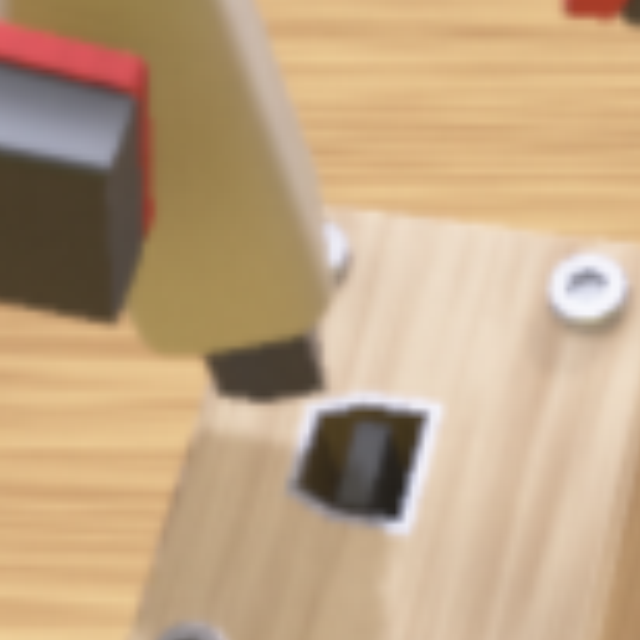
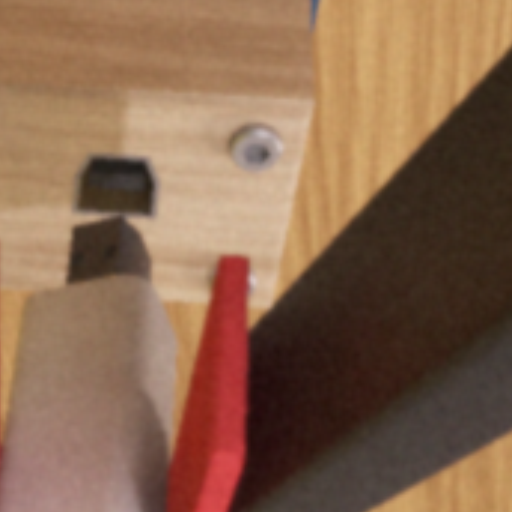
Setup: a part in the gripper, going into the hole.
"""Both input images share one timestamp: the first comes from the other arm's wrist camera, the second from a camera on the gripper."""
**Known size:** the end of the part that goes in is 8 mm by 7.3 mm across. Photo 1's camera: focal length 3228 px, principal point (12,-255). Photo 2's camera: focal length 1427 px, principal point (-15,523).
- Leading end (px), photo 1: (268,353)
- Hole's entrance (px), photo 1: (360,458)
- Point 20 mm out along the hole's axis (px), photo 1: (304,303)
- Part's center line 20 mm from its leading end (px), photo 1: (201,187)
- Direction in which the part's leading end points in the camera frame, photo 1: [0.27, 0.65, 0.71]
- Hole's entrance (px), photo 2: (116,186)
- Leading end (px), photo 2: (107,243)
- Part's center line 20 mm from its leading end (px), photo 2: (93,381)
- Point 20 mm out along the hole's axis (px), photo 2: (106,310)
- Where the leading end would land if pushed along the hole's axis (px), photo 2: (114,160)
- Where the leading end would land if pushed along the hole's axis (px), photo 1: (308,456)
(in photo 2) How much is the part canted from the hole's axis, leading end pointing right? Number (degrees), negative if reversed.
+0.6
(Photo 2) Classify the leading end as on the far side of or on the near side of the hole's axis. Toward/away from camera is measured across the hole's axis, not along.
Near side
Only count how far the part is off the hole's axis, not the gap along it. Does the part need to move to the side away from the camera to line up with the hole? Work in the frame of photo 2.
Yes
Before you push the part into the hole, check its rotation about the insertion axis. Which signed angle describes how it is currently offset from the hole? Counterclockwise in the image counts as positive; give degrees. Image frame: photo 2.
+21.2°
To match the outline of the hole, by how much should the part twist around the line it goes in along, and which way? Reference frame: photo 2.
Clockwise, 21.2°.
